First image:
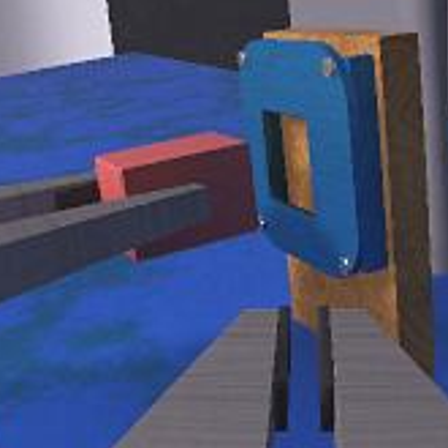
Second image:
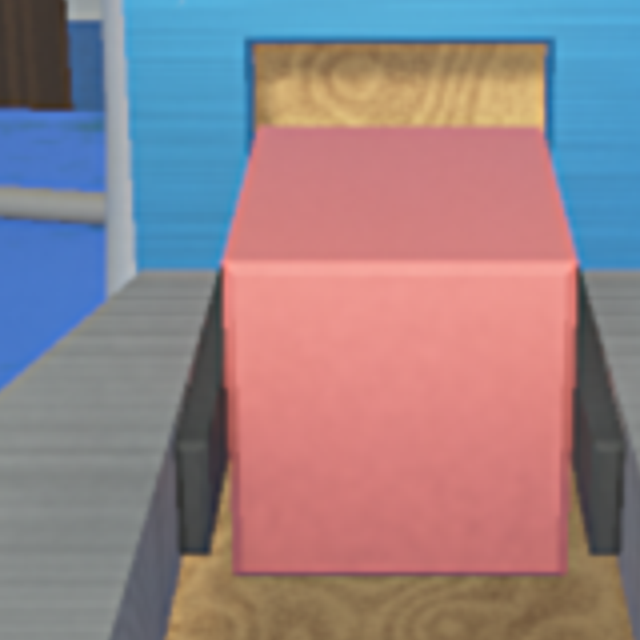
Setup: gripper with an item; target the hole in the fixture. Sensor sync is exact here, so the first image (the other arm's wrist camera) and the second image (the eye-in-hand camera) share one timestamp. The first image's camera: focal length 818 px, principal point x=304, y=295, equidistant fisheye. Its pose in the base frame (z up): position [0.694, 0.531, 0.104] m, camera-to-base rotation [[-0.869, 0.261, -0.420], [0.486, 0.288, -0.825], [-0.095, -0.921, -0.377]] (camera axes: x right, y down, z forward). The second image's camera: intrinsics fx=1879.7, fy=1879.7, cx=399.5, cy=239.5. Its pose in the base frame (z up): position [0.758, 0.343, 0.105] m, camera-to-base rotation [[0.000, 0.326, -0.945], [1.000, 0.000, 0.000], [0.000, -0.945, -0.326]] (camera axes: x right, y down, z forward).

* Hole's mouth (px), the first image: x=285, y=162
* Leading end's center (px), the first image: x=236, y=178
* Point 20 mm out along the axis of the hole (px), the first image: x=216, y=178
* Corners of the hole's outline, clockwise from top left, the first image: x=258, y=110, x=304, y=120, x=313, y=218, x=268, y=199
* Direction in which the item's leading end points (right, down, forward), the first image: [0.87, -0.26, 0.42]
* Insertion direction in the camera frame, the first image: [0.87, -0.26, 0.42]
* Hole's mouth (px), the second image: x=399, y=186
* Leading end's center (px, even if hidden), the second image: x=400, y=255
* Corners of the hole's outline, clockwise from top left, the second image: x=252, y=45, x=547, y=45, x=540, y=321, x=259, y=321
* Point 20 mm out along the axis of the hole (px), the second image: x=399, y=263
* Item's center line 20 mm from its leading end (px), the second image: x=400, y=349
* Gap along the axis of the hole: 14 mm
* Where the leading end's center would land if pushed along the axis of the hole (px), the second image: x=400, y=201
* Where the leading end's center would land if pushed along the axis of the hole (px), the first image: x=285, y=167
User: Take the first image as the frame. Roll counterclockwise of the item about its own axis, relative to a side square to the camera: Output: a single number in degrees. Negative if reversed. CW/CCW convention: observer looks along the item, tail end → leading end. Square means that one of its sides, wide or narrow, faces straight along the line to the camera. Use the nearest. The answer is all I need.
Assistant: -15
